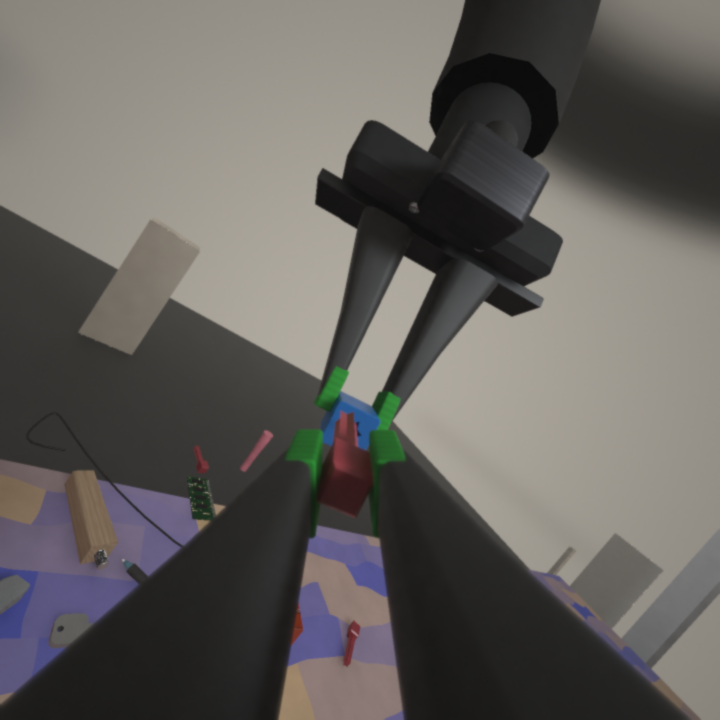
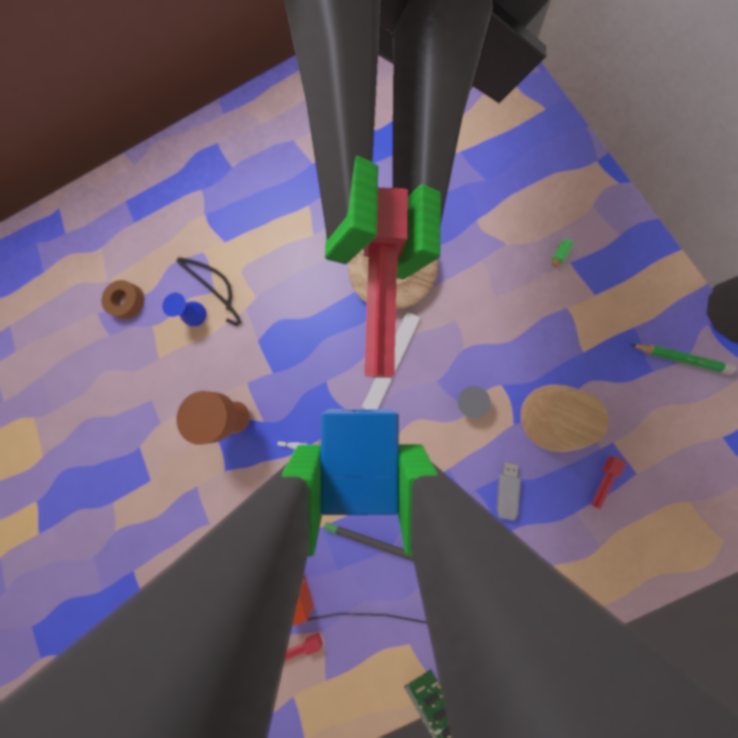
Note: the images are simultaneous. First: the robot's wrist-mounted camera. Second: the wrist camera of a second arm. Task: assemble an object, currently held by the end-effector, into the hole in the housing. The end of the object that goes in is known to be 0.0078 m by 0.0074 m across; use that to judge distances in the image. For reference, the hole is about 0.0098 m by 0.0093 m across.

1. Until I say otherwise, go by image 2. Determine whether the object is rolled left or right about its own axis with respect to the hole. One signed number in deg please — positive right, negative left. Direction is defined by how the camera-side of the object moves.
3

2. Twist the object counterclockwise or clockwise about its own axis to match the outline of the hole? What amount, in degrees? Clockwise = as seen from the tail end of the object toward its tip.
3° clockwise

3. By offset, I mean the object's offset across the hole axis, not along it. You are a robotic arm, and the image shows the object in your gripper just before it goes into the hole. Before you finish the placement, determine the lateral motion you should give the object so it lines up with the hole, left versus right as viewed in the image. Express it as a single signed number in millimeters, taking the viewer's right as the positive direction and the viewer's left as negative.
-5.3 mm

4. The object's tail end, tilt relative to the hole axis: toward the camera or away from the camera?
away

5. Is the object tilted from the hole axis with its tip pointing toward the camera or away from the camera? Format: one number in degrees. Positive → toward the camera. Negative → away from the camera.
4

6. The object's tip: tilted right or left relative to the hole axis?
left

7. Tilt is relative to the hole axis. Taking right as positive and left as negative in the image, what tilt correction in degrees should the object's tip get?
2°

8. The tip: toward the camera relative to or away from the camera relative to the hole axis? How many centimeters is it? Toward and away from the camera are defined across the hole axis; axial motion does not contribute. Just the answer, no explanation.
0.49 cm toward

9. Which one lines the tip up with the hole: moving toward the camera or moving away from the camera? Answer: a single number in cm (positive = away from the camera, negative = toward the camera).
0.49
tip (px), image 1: (346, 419)
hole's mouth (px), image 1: (350, 430)
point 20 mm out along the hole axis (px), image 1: (354, 448)
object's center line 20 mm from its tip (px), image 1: (345, 440)
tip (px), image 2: (380, 377)
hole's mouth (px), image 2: (360, 410)
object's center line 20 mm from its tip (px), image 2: (382, 301)
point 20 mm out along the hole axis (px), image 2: (360, 336)
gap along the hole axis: 0.88 cm
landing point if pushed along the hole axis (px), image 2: (380, 411)
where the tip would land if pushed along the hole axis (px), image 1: (344, 413)

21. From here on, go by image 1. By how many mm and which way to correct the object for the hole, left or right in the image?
0.7 mm right

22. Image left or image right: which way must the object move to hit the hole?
Image right
